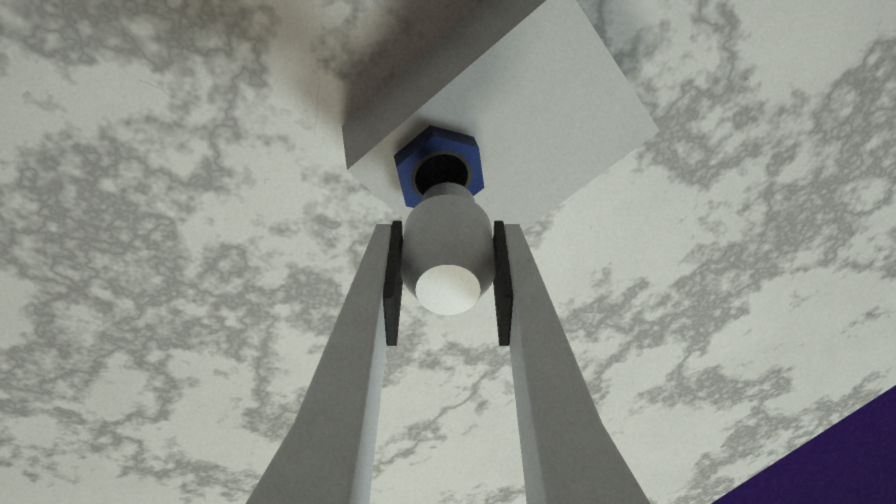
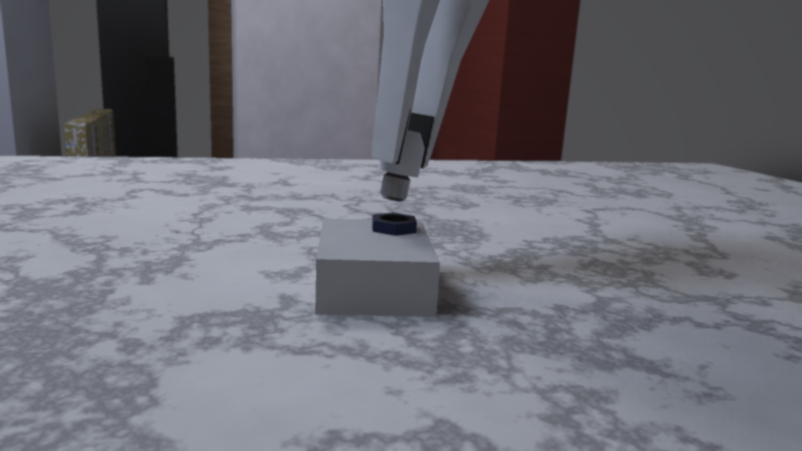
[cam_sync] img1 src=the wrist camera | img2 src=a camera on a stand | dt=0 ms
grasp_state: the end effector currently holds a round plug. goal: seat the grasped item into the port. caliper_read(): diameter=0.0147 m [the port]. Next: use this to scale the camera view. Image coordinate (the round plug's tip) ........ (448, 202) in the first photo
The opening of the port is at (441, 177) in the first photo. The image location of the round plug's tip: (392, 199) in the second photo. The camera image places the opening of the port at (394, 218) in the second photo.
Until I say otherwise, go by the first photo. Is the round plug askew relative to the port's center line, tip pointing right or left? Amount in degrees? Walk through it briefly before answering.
Tip at (448, 202)
30 mm back along its center line: (448, 272)
If it were straight, that would be at (473, 277)
The difference has a component of 22.1 px left
At about 4.49 px/mm, that's 22.1 / 4.49 = 4.9 mm
Its back end leans asin(4.9 / 30) = 9° that way, so its tip points right
Final answer: right, 9°
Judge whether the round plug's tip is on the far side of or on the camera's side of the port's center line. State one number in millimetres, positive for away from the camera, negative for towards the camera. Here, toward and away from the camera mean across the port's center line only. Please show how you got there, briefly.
The first photo: tip at (448, 202), port at (441, 177)
The second photo: tip at (392, 199), port at (394, 218)
Let g be the gap along the axis, d the offset away from the first photo's camera, and s the offset to the right in the first photo
s ≈ -0.5 mm
In the first photo it looks 6.6 mm out along the axis: 0.55 g + 0.83 d = 6.6
In the second photo it looks 9.4 mm out along the axis: 0.97 g + 0.08 d - 0.23 s = 9.4
Solving: g = 9.4 mm, d = 1.7 mm
Final answer: 1.7
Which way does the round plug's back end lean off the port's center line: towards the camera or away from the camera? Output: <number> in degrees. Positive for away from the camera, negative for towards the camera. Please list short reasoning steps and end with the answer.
Tip at (448, 202)
30 mm back along its center line: (448, 272)
If it were straight, that would be at (473, 277)
The difference has a component of 10.6 px towards the camera
At about 3.3 px/mm, that's 10.6 / 3.3 = 3.2 mm
Its back end leans asin(3.2 / 30) = 6° that way, so its tip points away from the camera
Final answer: -6
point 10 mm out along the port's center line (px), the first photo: (448, 198)
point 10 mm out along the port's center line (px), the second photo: (395, 199)
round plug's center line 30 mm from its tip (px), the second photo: (404, 142)
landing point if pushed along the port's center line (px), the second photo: (391, 217)
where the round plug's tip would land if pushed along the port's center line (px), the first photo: (441, 183)
